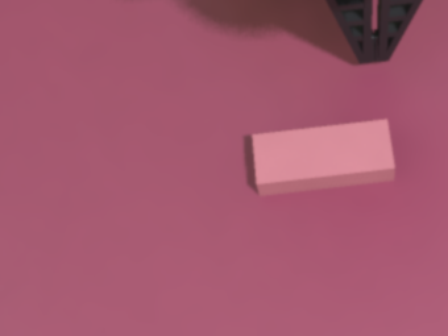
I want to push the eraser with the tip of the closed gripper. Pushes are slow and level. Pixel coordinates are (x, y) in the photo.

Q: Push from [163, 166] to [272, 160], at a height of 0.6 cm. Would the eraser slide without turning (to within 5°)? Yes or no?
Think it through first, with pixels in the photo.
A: In the photo, it goes mostly right.
The center of mass is at [323, 157].
The push's line passes through the center of mass.
Pushing right, through the center of mass, slides it with almost no turn.
Answer: Yes
